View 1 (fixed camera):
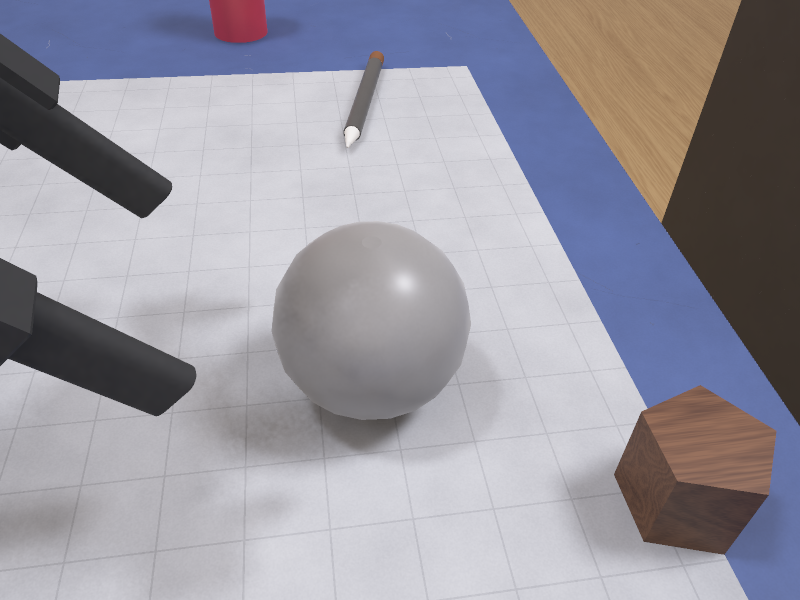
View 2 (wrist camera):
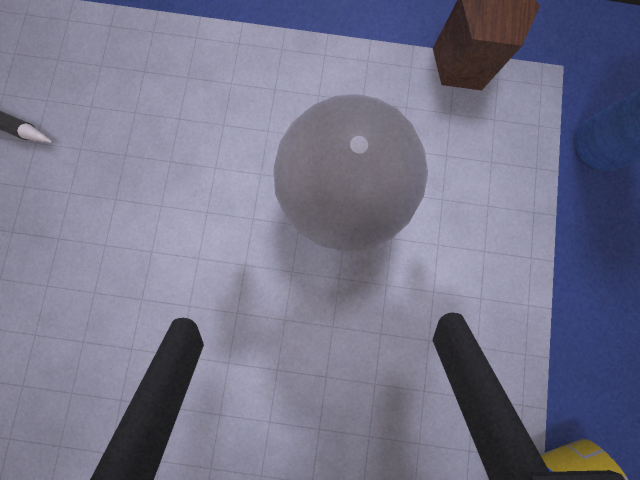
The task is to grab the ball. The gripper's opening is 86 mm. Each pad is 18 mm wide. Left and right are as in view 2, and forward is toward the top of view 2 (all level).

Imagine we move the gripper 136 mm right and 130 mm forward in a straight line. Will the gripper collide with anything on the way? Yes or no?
Yes
